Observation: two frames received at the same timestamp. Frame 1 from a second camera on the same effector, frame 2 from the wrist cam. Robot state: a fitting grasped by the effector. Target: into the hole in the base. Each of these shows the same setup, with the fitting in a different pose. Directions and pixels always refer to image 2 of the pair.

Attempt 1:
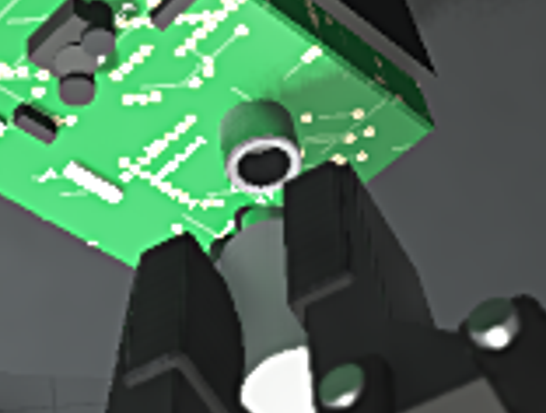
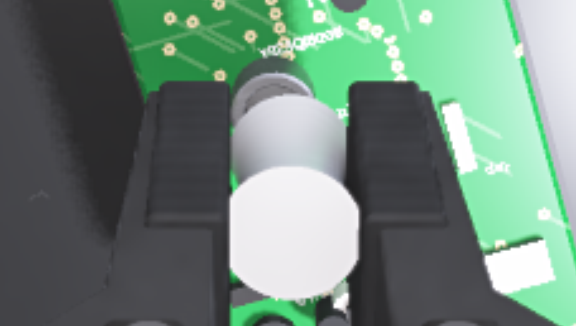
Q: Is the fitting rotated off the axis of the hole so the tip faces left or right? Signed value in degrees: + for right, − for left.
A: 2
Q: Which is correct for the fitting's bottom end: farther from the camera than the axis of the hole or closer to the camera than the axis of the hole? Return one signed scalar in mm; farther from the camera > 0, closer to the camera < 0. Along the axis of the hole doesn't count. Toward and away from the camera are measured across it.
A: -0.7
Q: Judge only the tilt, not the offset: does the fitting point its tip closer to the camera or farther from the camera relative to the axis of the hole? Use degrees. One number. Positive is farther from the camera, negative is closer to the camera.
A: -2
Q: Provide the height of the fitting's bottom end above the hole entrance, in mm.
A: 9.0 mm

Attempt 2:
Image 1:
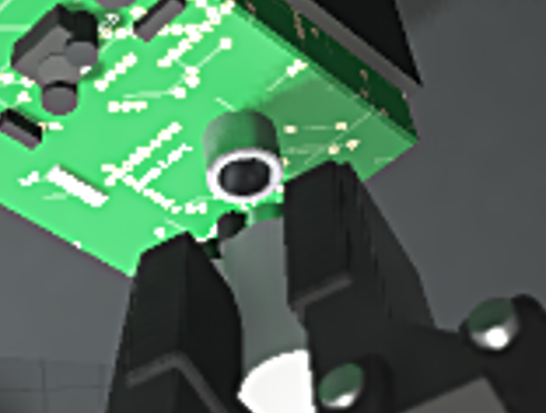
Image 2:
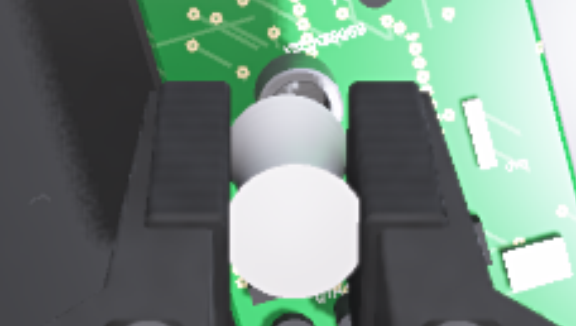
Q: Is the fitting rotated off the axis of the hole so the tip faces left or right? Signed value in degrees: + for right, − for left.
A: 2
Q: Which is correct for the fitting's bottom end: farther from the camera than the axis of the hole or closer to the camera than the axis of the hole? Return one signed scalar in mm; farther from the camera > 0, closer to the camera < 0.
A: -0.7
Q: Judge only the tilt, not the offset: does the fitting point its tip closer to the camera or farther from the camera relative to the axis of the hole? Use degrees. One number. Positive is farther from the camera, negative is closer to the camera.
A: -2
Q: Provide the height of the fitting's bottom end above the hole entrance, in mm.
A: 9.2 mm

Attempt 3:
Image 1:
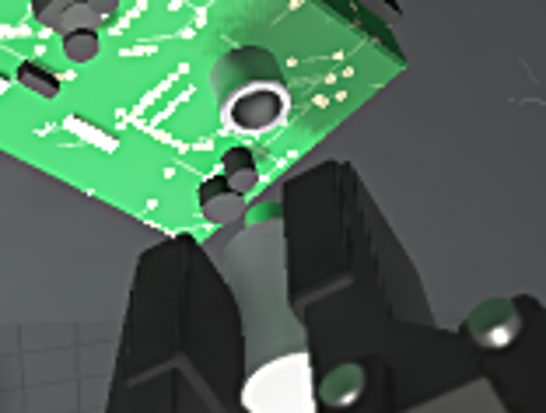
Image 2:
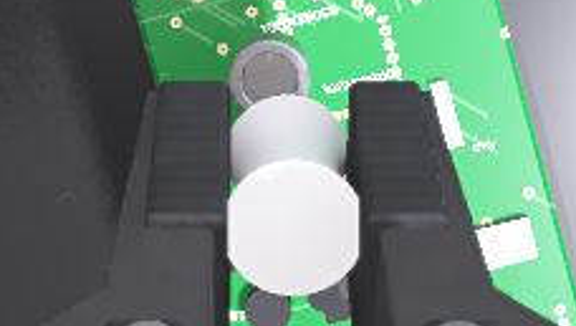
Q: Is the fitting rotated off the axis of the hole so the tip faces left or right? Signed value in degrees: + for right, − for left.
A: -4
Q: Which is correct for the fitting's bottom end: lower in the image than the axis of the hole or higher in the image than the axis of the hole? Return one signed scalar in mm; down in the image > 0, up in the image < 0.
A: 2.2
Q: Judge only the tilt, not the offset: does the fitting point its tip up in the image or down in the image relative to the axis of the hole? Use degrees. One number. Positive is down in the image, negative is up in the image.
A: -6
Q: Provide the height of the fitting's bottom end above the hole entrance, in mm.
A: 21.7 mm

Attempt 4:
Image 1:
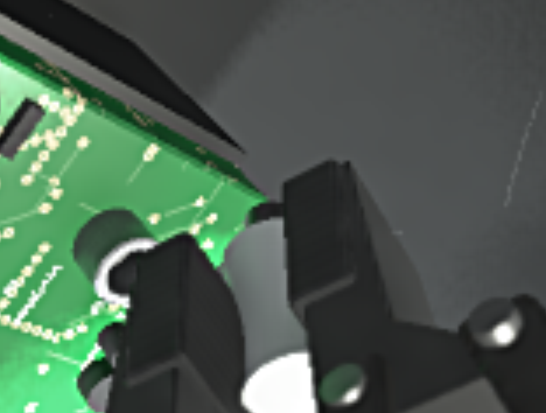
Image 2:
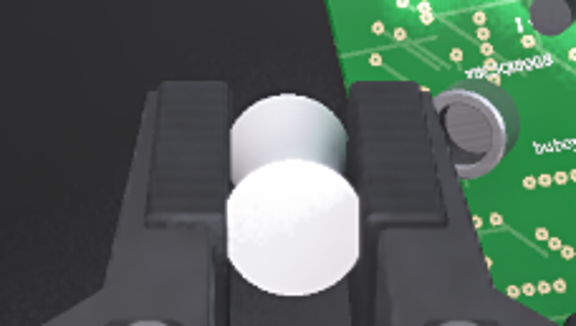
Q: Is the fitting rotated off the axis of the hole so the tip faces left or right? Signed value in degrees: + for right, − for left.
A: -23
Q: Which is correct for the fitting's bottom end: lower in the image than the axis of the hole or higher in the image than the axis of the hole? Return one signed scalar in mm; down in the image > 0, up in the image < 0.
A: -0.5
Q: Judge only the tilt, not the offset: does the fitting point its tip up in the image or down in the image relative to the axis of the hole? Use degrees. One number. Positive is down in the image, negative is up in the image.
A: -5
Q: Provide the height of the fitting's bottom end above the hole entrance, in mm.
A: 9.4 mm
